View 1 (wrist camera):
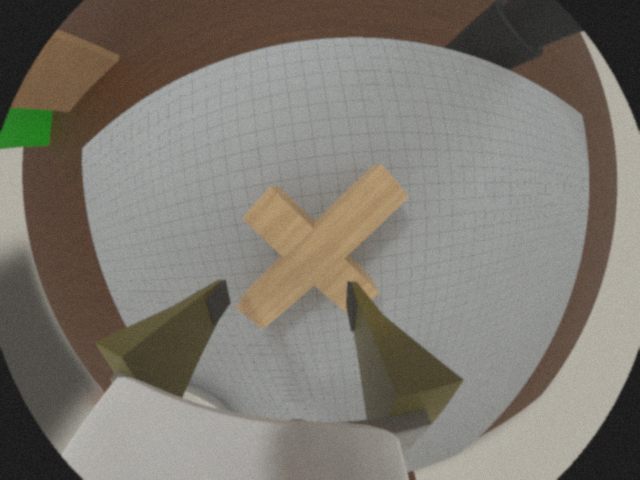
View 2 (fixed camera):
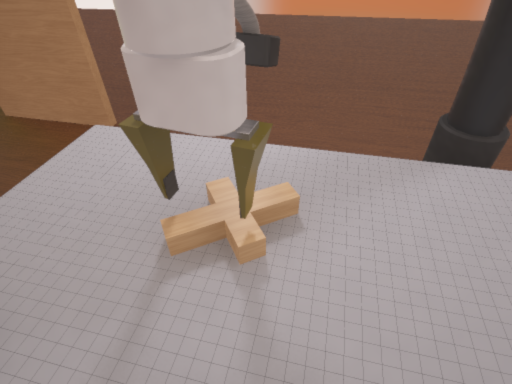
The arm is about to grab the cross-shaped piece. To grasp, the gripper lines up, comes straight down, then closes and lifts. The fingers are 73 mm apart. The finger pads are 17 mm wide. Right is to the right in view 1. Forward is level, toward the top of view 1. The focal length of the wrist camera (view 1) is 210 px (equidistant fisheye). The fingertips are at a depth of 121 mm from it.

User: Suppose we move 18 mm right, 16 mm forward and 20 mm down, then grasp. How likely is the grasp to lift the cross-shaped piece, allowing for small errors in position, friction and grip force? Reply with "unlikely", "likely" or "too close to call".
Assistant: likely
